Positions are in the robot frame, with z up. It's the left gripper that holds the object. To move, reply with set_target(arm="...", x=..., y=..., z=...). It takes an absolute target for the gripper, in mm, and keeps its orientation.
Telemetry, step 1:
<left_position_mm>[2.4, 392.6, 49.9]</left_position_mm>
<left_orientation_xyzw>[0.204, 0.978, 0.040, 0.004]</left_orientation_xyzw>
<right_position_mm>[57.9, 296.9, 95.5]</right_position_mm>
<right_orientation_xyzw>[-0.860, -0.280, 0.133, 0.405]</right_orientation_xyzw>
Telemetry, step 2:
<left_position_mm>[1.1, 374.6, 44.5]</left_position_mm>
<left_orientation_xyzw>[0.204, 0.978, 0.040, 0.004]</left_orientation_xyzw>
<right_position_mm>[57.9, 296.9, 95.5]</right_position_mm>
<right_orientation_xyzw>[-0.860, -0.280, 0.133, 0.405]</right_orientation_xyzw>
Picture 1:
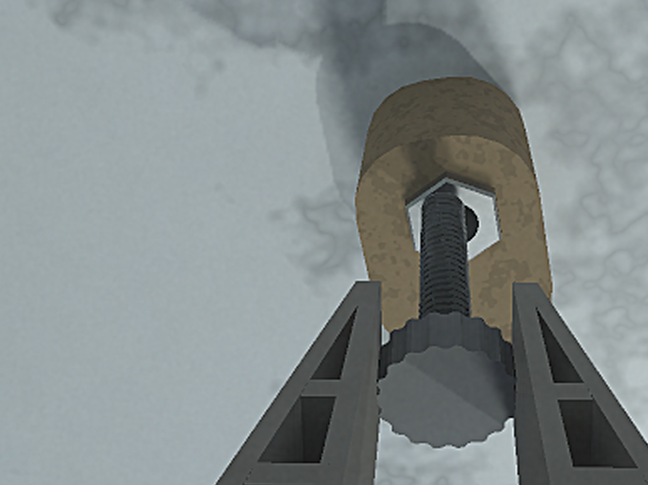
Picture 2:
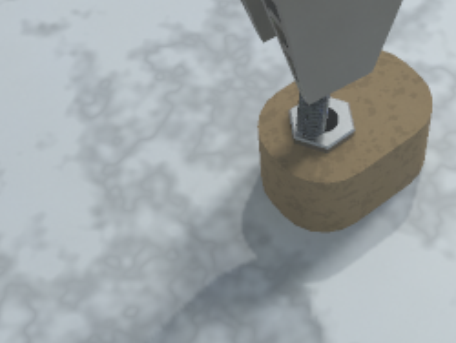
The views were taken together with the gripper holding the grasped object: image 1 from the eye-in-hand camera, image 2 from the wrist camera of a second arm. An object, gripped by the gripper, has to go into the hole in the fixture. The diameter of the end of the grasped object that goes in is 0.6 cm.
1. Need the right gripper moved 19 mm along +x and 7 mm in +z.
set_target(arm="right", x=76.9, y=296.9, z=102.5)

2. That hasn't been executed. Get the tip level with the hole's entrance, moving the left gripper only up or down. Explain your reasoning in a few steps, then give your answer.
Now at [1.1, 374.6, 44.5]
Move by [0.0, 0.0, -1.6]
x: 1.1 + 0.0 = 1.1
y: 374.6 + 0.0 = 374.6
z: 44.5 - 1.6 = 42.9
Answer: set_target(arm="left", x=1.1, y=374.6, z=42.9)
